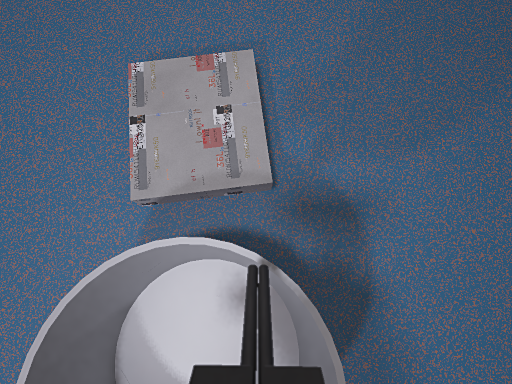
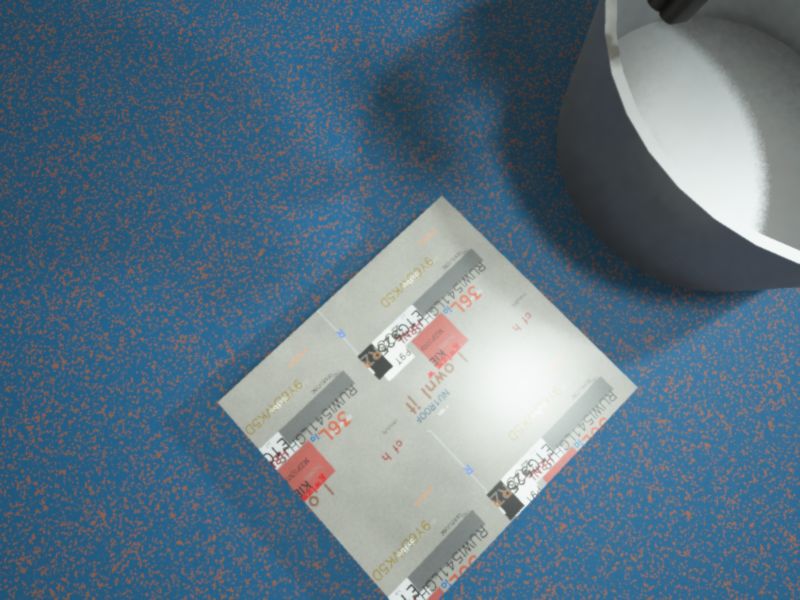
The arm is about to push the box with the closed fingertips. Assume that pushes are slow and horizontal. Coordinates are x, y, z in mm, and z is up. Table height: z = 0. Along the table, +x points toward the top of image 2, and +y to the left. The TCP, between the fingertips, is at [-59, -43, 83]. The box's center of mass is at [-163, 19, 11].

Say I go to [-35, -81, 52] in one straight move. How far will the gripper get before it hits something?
All the way

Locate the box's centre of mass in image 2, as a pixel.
[426, 393]
